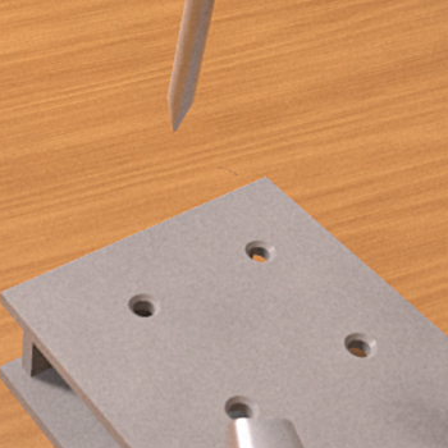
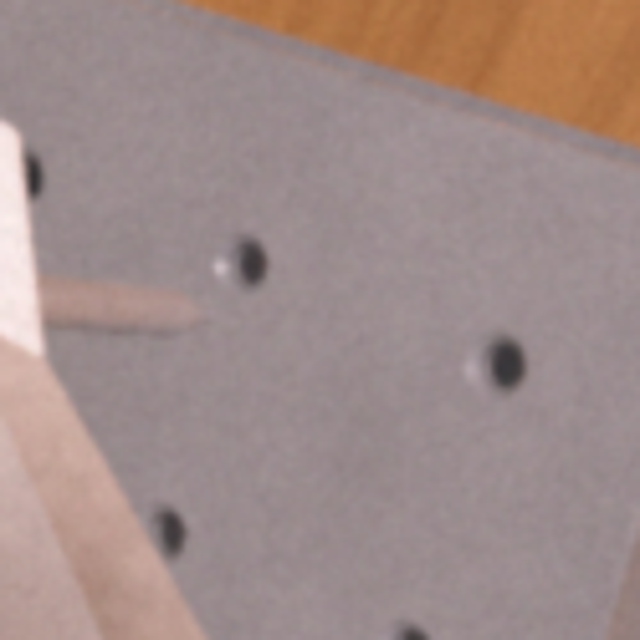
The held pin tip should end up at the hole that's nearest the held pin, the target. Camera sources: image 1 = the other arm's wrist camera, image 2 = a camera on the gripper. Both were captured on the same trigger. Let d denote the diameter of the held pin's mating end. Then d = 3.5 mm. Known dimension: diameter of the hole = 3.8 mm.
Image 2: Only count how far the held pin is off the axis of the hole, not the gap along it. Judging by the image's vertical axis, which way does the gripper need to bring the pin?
Down
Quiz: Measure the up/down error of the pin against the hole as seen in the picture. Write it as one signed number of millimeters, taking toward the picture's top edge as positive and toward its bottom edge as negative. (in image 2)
+3.2 mm
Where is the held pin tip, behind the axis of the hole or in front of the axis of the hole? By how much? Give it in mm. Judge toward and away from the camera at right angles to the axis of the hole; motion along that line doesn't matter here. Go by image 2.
behind, 1.6 mm
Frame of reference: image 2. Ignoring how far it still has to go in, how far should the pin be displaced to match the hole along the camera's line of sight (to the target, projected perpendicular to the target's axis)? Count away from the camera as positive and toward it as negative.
-1.6 mm
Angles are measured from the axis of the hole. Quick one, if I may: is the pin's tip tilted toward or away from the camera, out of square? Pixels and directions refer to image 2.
Toward
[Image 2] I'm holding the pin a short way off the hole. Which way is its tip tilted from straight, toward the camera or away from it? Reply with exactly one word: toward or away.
toward
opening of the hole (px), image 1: x=144, y=305
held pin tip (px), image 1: x=174, y=130
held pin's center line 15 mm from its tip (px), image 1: x=193, y=35
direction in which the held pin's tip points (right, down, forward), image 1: [-0.06, 0.58, 0.81]
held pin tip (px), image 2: x=212, y=317
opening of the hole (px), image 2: x=495, y=365
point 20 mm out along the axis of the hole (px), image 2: x=367, y=364
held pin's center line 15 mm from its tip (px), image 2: x=78, y=304
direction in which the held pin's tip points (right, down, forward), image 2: [0.71, 0.11, 0.69]
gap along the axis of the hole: 38.3 mm
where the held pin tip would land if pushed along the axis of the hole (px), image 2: x=476, y=324
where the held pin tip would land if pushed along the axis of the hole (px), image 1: x=141, y=321
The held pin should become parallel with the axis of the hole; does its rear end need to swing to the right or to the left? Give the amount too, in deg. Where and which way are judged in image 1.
left, 1°
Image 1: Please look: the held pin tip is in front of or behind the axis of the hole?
in front
